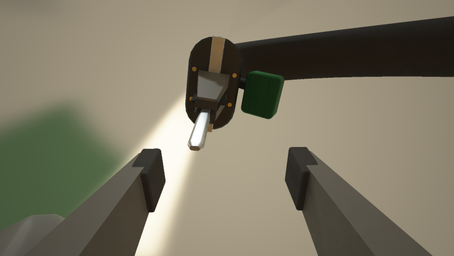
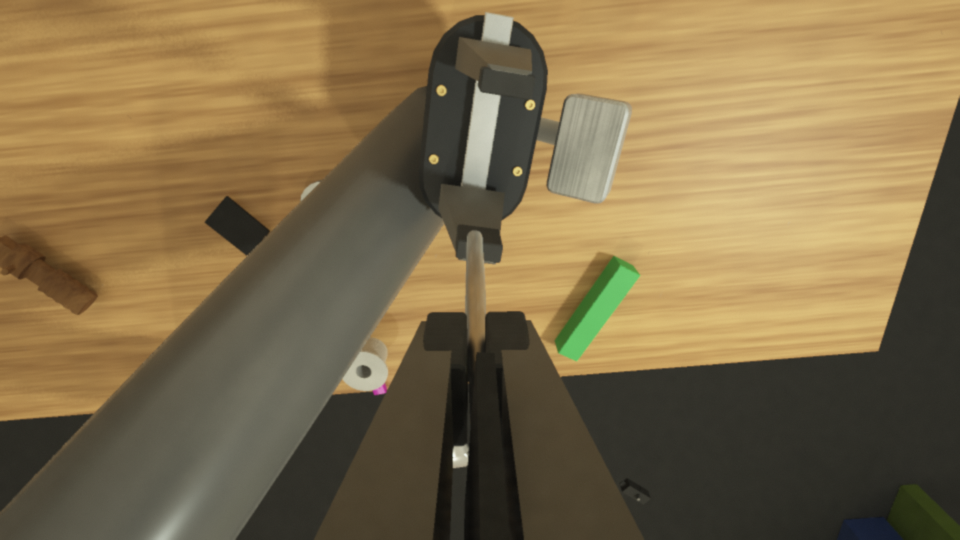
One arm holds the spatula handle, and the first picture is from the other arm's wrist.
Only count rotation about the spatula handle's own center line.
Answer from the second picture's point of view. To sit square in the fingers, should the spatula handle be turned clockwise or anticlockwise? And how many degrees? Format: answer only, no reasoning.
4.3° anticlockwise
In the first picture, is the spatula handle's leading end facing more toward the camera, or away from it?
toward
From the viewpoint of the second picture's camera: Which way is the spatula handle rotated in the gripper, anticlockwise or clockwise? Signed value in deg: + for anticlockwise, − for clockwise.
-4.3
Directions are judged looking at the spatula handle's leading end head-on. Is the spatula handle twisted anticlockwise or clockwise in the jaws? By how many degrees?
4.3° anticlockwise
